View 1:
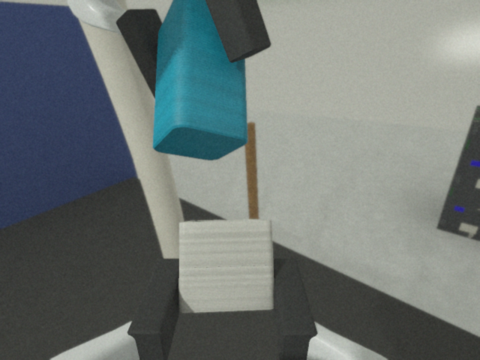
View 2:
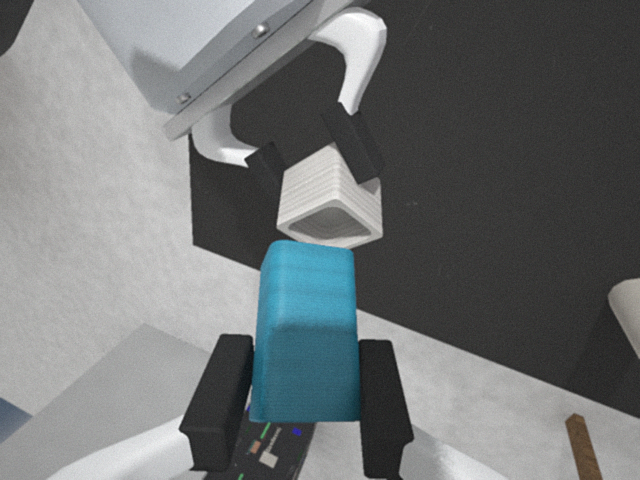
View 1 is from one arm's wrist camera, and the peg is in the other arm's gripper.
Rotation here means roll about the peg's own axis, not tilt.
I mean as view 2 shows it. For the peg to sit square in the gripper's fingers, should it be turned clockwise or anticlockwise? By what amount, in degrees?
18° anticlockwise
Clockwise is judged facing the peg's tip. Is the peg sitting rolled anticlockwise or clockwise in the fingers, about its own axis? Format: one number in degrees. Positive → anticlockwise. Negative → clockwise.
18
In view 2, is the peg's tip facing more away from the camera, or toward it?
away
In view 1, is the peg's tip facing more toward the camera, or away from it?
toward
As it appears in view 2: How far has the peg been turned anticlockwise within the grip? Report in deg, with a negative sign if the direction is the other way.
-18
